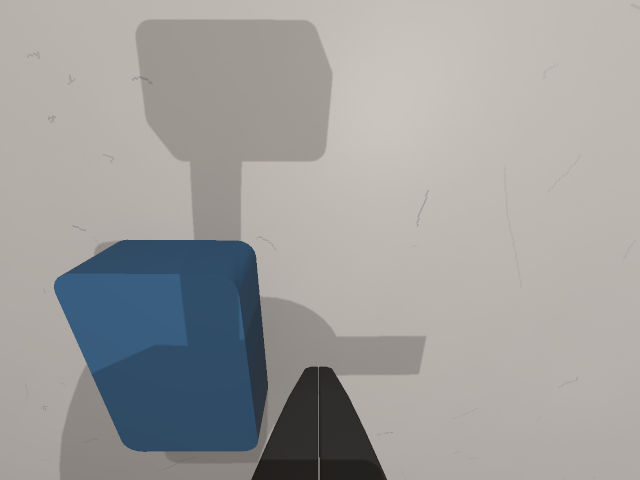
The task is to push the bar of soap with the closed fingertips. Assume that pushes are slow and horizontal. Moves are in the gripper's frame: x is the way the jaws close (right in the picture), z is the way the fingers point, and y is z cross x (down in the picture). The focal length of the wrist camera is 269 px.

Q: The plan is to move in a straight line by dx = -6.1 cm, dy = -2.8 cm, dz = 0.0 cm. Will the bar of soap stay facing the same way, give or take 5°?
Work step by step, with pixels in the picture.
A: The push goes from (318, 371) to (142, 315).
In the picture, it goes mostly left.
The center of mass is at (187, 351). Projected to the push's height, it's at (182, 359).
The push's line passes above the center of mass.
Pushing left, above the center of mass, turns it counterclockwise.
Answer: No
